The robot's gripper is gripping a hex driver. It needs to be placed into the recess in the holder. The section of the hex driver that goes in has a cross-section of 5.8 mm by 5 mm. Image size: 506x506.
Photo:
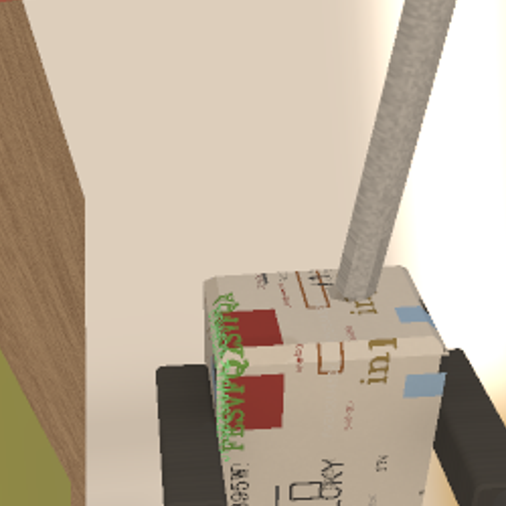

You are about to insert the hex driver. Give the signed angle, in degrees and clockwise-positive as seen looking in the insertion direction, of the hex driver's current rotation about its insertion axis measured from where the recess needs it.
-15°

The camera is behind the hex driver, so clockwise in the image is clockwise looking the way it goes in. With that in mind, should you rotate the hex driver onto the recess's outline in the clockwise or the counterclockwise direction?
Rotate it in the clockwise direction.

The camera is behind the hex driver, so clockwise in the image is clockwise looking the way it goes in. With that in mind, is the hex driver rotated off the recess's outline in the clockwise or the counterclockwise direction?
It's rotated off in the counterclockwise direction.

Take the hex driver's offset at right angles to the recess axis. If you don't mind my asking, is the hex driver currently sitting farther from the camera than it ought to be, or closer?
closer

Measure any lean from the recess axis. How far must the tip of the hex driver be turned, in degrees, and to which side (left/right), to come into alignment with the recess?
8 degrees, right

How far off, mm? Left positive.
-1 mm

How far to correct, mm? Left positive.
1 mm
